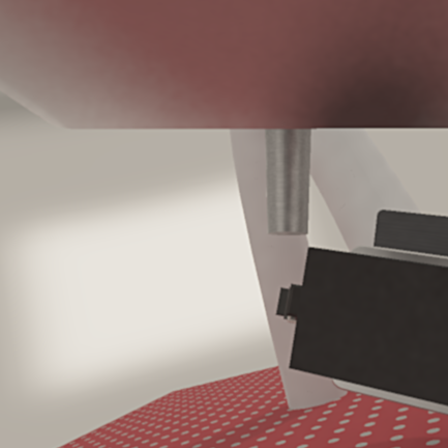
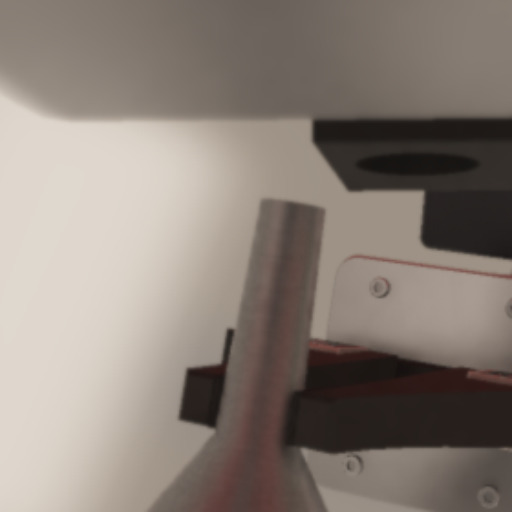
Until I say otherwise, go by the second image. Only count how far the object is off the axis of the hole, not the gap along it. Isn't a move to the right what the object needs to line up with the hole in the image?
Yes
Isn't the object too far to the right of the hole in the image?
No
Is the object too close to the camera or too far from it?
Too far
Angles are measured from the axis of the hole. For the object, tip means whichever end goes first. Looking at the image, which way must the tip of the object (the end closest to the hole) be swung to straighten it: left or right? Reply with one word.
left
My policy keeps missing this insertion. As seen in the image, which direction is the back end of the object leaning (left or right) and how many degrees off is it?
Left, 9 degrees
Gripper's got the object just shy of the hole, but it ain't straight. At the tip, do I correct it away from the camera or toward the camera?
Away
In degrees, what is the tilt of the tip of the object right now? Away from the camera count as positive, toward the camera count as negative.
-4°
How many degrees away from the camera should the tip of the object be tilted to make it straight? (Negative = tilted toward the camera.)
4°
